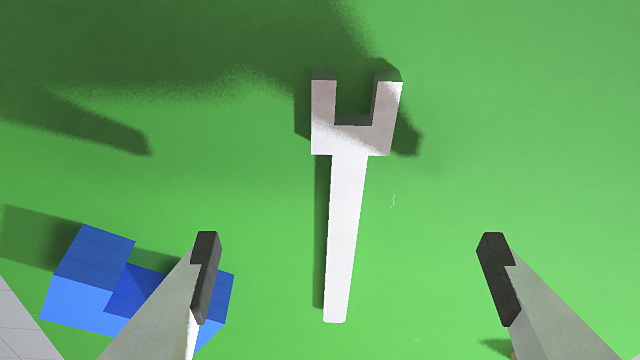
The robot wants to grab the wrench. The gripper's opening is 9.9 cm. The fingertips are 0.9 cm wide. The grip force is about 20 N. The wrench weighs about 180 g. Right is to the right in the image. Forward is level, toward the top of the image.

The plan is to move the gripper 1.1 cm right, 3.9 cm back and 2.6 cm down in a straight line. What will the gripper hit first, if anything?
Nothing
